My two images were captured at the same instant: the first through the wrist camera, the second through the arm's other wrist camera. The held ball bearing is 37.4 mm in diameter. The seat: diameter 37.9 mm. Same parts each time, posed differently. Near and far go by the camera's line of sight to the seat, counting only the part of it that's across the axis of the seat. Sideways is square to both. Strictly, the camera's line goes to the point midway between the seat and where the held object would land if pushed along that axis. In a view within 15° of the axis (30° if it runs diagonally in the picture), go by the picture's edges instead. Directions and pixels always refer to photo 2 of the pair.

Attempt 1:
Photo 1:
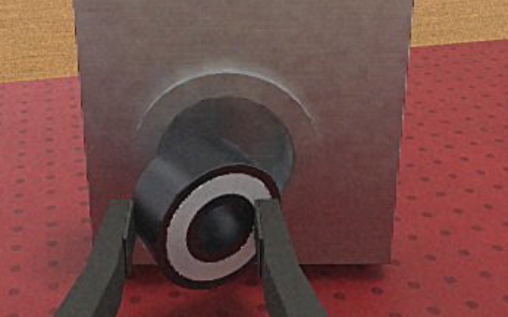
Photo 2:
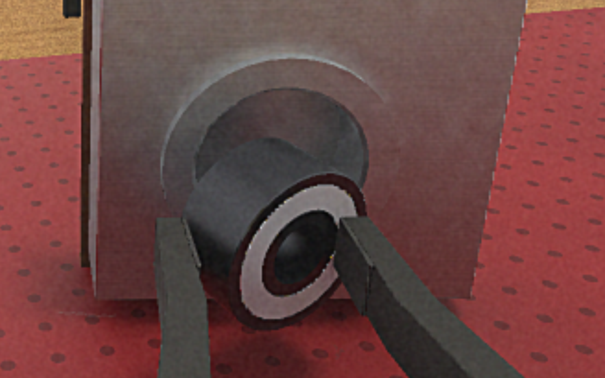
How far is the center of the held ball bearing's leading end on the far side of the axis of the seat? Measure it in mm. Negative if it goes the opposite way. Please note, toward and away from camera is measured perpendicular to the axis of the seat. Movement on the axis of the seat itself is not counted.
1.1
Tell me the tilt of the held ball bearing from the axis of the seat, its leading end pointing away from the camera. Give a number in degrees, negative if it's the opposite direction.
-17
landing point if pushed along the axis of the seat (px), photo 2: (235, 193)

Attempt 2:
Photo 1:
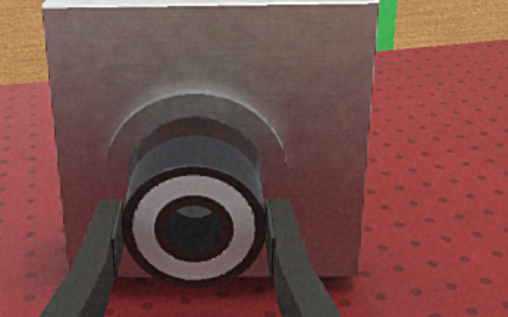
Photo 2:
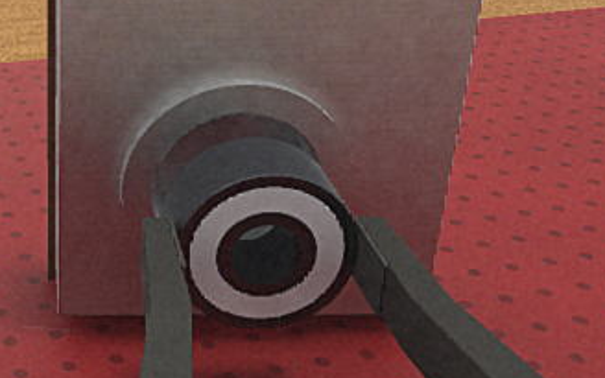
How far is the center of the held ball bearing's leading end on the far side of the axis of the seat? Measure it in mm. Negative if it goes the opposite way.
0.0
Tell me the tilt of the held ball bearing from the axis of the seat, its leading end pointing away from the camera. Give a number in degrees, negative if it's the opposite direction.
0
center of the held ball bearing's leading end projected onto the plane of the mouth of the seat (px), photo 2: (236, 190)
